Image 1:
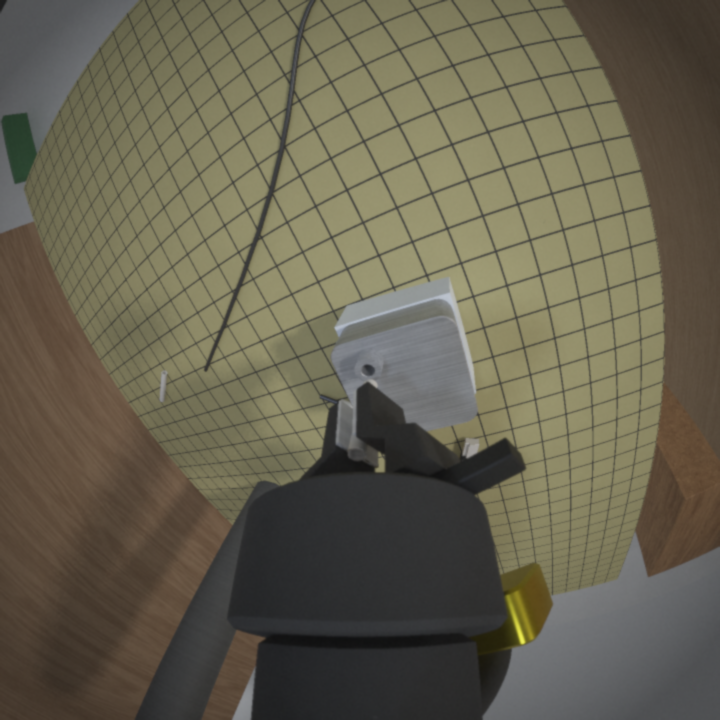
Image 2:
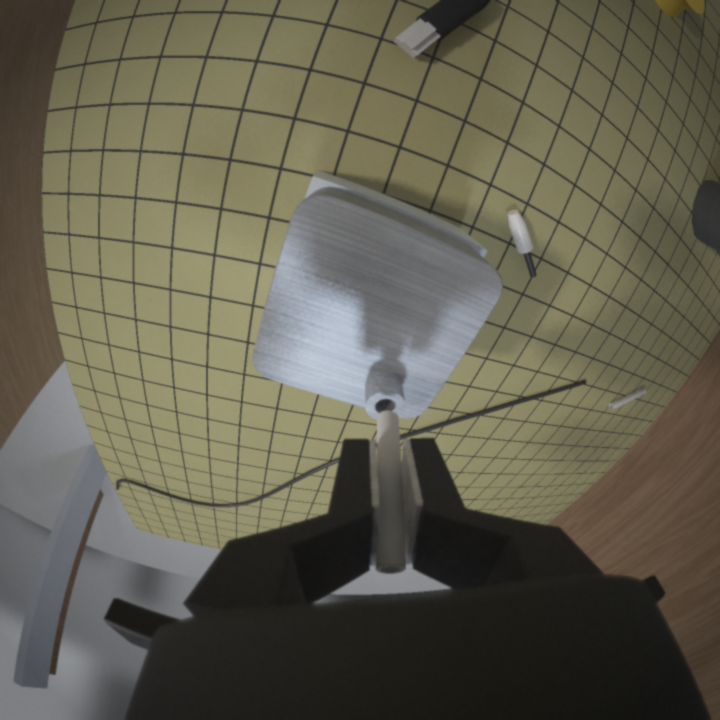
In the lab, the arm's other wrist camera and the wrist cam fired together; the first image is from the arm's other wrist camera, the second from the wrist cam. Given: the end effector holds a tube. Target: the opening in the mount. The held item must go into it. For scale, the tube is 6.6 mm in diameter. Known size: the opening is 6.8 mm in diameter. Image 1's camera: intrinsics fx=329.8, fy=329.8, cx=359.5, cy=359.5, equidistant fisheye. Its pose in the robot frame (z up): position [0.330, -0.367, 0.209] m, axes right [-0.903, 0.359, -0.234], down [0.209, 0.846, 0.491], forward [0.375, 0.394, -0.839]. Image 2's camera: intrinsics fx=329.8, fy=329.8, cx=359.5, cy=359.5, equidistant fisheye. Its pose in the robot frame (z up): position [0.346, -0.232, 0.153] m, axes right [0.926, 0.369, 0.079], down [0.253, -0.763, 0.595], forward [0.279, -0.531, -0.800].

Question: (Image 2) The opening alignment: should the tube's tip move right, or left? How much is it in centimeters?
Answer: 0.04 cm left

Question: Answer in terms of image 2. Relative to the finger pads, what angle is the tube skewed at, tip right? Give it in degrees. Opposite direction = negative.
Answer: 2.3

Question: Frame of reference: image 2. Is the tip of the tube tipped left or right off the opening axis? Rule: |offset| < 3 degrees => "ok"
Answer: ok

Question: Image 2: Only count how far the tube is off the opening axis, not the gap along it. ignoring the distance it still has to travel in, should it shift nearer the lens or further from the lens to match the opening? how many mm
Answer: further from the lens, 3.5 mm

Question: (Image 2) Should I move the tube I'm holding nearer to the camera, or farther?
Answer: I should move it farther.
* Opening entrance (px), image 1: (367, 370)
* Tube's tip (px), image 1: (370, 385)
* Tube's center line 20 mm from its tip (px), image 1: (365, 410)
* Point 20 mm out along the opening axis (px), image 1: (361, 393)
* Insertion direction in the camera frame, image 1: [0.16, -0.47, 0.87]
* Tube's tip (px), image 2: (387, 418)
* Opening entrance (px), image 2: (385, 406)
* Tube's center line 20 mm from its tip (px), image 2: (389, 471)
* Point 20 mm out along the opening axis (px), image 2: (389, 454)
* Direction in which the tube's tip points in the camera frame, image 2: [0.04, -0.57, 0.82]
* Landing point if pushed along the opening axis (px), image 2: (386, 398)
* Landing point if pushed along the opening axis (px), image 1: (372, 375)

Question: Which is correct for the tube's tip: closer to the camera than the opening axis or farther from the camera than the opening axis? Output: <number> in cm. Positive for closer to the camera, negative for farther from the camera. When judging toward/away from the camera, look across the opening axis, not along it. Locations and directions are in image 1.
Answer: -0.20

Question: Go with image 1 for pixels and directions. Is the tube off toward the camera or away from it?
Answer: away
